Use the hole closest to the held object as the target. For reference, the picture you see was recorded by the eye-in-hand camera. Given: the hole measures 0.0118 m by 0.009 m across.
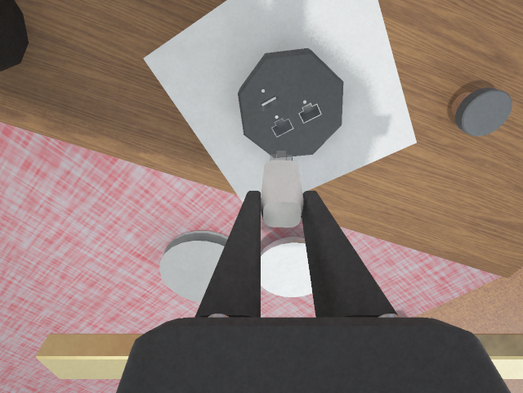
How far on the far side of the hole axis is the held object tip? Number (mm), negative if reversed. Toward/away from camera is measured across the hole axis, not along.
2.9

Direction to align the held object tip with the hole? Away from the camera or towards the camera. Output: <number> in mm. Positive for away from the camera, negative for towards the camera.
-2.9

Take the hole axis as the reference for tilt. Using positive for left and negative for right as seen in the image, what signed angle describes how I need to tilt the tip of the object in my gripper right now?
2°

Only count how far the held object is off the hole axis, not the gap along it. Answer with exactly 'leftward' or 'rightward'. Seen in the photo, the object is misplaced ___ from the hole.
leftward

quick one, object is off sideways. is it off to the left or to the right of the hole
to the left

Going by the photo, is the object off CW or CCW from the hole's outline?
It's off 29° CW.

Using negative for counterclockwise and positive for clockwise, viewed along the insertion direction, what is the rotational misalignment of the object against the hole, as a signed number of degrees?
+29°

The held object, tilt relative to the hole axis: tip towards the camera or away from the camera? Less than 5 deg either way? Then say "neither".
neither

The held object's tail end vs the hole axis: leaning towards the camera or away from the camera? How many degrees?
away, 1 deg
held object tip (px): [280, 159]
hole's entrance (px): [282, 128]
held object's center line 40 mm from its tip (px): [281, 201]
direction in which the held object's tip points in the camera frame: [0.05, -0.54, 0.84]
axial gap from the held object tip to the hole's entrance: 42.2 mm
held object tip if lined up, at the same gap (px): [286, 154]
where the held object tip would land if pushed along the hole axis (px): [278, 133]
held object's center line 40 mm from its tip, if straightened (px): [284, 200]
